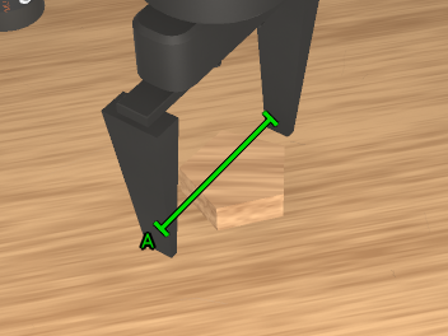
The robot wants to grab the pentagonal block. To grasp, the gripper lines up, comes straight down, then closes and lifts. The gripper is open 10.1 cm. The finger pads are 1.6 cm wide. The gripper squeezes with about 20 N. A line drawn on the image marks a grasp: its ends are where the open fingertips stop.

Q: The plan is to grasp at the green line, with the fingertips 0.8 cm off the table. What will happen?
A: It's held firmly, and lifts cleanly.
